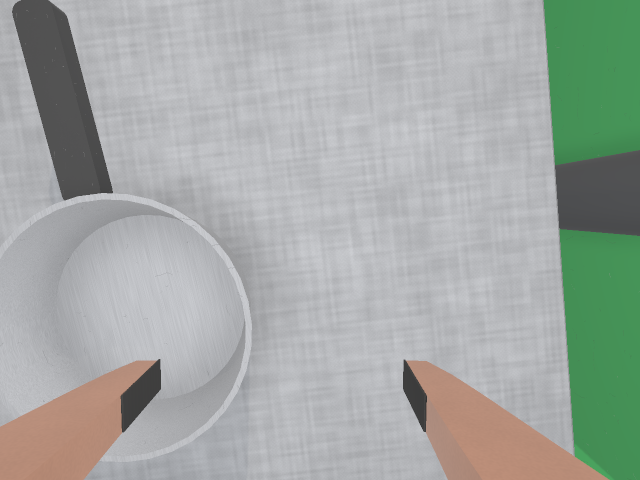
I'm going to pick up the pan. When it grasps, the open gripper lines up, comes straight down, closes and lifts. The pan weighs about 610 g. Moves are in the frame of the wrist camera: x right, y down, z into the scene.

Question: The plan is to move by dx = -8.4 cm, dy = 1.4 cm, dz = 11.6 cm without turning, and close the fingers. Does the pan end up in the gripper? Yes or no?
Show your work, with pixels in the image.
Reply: Open fingertips: [102, 336] and [237, 336]
Their height above the table: 2.4 cm
Way in: a finger hits the pan at [241, 363].
Answer: No
